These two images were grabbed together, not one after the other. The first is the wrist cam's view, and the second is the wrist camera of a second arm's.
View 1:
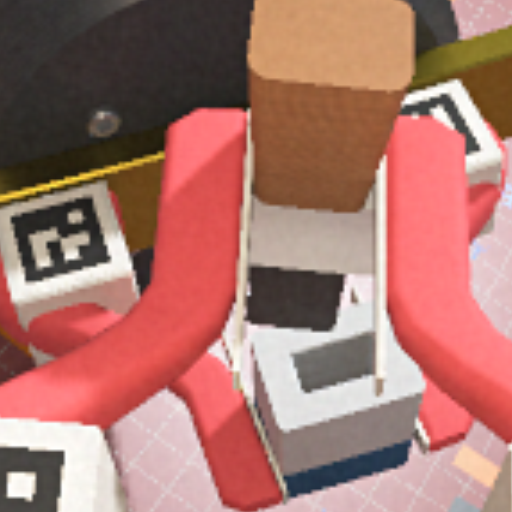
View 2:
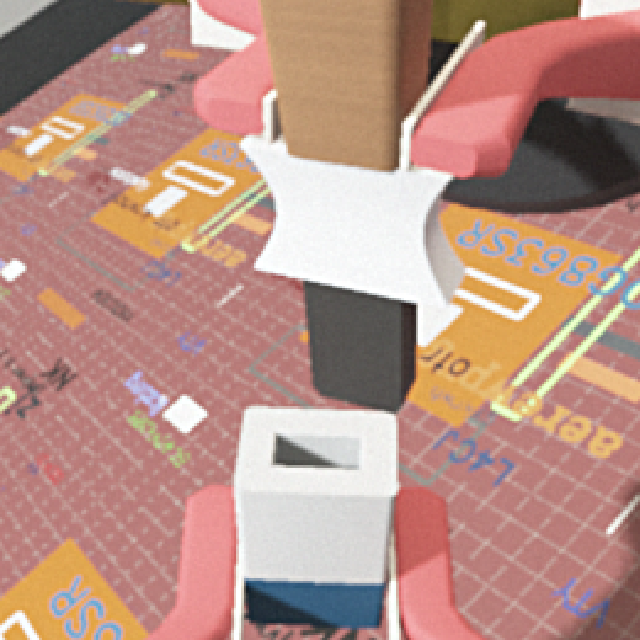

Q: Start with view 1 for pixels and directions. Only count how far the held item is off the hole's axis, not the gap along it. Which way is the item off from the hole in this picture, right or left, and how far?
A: Left, 5.6 mm

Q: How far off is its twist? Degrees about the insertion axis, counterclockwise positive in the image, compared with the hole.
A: -21

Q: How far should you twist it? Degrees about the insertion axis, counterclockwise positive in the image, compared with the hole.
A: +21

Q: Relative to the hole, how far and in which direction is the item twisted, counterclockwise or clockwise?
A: It's twisted 21° clockwise.

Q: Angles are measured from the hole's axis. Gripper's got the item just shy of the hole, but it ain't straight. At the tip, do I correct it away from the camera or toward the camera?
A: Away

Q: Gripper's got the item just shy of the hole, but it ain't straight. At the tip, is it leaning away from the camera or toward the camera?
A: Toward

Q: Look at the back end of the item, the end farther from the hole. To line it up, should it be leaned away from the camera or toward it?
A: Toward it

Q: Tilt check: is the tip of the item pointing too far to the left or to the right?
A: left

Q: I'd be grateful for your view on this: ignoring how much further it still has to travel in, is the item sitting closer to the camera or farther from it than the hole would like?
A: farther

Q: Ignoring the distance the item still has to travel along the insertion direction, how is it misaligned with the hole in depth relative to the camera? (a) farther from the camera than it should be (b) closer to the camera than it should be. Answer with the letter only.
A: a

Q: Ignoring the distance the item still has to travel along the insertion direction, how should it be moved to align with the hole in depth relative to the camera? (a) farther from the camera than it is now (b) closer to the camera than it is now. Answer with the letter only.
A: b
